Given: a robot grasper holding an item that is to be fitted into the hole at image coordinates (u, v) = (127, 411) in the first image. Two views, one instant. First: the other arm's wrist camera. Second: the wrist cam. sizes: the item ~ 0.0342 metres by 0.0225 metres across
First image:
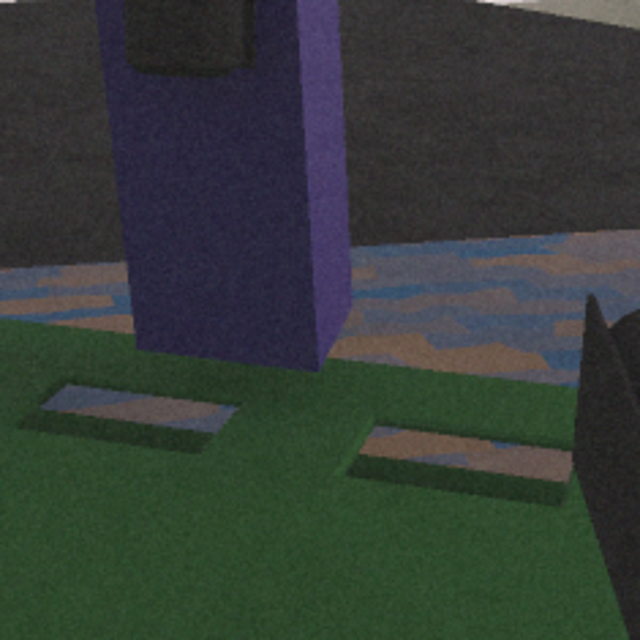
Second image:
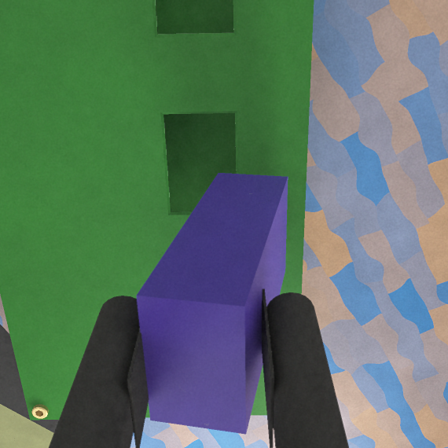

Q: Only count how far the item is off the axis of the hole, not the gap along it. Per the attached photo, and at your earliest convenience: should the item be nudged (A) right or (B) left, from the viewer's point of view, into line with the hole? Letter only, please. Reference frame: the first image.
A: B
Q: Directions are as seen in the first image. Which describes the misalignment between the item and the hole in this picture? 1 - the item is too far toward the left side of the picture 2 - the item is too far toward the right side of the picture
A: 2
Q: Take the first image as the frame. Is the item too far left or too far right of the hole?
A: right
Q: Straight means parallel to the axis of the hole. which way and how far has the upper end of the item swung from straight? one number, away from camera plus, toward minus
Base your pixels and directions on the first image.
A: -11°
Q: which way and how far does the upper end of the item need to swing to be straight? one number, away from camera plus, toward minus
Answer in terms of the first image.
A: +11°
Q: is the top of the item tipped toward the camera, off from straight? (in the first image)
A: yes
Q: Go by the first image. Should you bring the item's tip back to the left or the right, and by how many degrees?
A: The left, 4°
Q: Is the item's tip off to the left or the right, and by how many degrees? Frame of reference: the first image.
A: The right, 4°
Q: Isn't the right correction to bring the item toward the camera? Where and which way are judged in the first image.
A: Yes
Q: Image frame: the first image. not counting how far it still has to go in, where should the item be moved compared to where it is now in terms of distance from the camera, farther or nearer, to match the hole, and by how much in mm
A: nearer, 9.6 mm
